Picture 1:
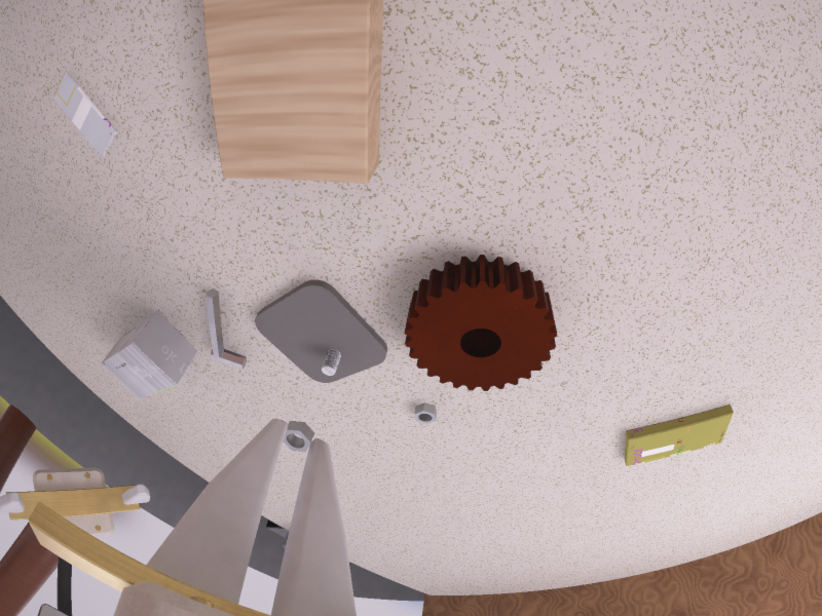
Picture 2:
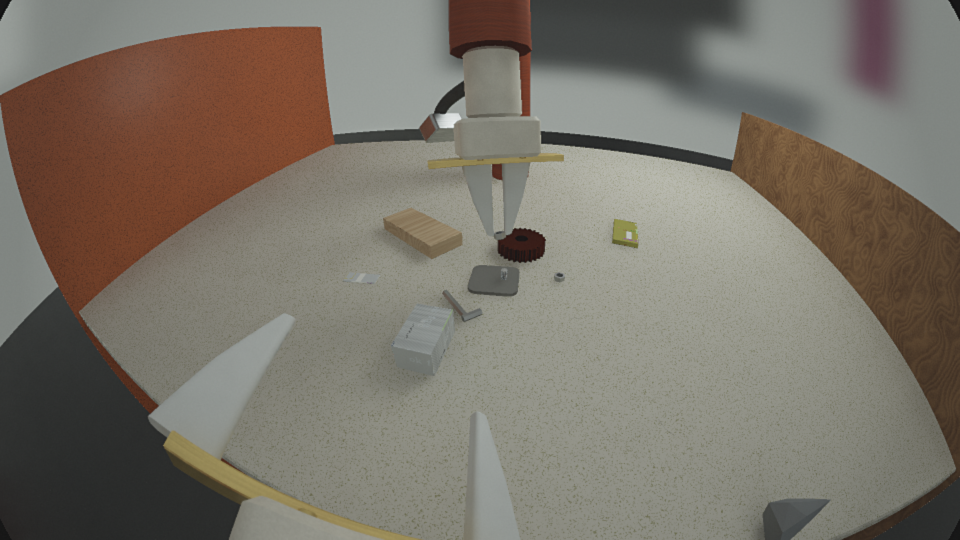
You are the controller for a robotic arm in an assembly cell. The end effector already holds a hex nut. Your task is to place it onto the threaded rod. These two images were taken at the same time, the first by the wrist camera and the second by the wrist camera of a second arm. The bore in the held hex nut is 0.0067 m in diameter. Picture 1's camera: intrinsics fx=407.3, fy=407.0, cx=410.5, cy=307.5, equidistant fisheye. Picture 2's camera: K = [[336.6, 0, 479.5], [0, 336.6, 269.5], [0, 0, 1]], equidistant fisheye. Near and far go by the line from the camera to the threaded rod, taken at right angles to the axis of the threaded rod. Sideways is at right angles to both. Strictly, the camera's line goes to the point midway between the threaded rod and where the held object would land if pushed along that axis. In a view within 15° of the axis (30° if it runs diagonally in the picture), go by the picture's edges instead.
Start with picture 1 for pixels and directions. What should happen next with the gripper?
Tilt the hex nut's tail end 5° right and 15° away from the camera, pivoting on its leading end. Move the hex nut 2.5 mm right and 4.3 mm away from the camera. Then slide it straight on.
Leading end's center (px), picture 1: (300, 431)
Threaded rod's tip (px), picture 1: (328, 371)
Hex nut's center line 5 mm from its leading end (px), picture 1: (295, 440)
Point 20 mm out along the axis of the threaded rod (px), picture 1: (314, 411)
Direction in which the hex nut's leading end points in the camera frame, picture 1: [0.11, -0.41, 0.91]
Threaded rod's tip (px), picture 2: (504, 269)
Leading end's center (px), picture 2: (500, 238)
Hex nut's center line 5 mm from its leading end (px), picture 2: (499, 232)
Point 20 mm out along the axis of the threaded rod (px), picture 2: (504, 251)
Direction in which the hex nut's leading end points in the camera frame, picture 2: [0.21, 0.91, 0.37]
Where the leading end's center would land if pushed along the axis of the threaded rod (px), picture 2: (499, 268)
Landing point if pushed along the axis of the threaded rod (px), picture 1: (324, 363)
